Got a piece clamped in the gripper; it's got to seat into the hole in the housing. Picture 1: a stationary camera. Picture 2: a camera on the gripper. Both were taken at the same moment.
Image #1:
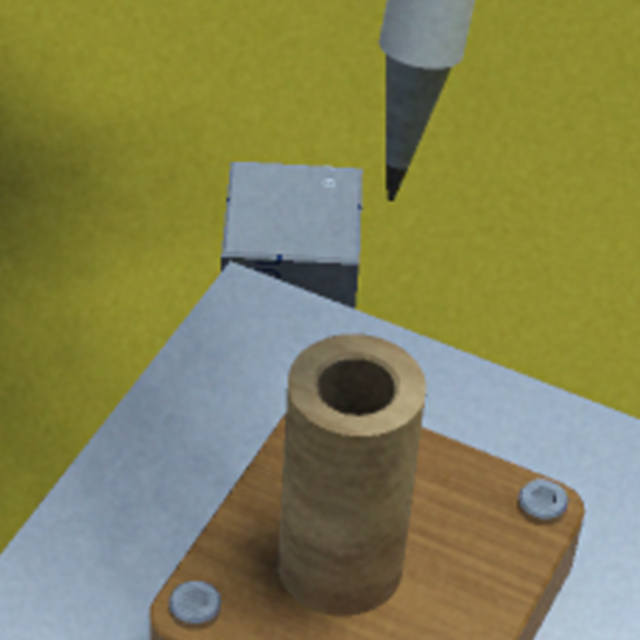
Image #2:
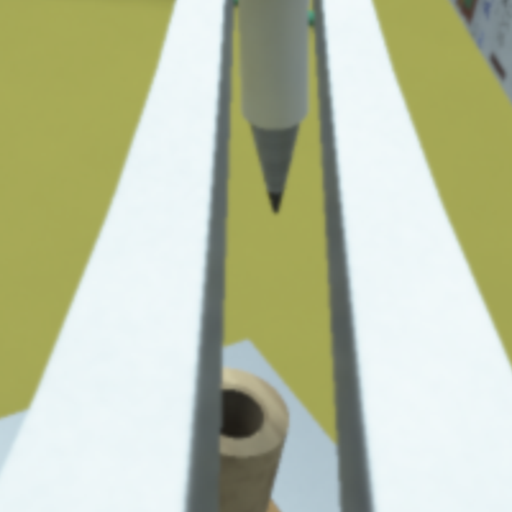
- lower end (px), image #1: (390, 198)
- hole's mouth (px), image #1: (356, 383)
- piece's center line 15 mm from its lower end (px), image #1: (417, 67)
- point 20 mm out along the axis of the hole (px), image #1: (368, 257)
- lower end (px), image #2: (275, 211)
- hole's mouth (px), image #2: (232, 410)
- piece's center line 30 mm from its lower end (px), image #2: (273, 20)
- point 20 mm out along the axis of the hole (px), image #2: (259, 294)
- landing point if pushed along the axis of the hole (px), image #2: (233, 393)
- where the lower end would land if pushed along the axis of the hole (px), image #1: (370, 402)
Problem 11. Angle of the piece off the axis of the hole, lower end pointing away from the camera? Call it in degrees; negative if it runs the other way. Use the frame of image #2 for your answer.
9
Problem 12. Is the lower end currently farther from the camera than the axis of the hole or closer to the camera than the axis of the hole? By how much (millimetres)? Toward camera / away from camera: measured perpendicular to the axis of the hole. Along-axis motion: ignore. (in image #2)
farther, 3.1 mm
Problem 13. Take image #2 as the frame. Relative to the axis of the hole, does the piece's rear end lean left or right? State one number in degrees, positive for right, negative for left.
-10
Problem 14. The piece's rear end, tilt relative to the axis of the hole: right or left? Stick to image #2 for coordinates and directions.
left
